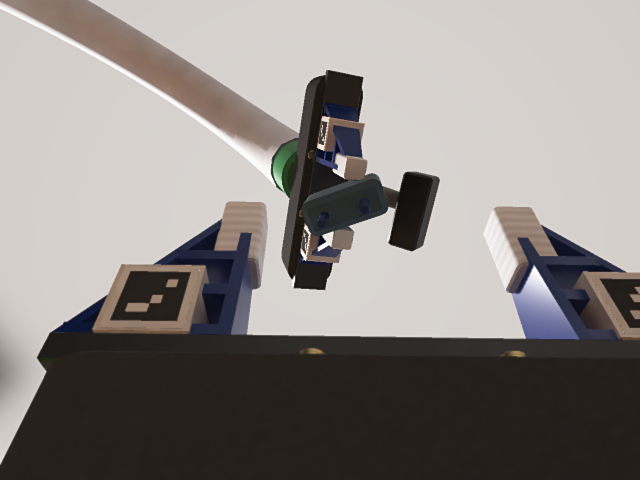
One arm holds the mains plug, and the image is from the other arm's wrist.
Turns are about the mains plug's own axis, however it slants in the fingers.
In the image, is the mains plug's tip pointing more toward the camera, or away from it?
toward
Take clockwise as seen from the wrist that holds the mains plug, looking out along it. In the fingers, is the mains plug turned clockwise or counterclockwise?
clockwise
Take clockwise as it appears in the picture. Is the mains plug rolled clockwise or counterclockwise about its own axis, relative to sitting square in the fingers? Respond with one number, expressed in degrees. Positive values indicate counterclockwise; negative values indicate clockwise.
30
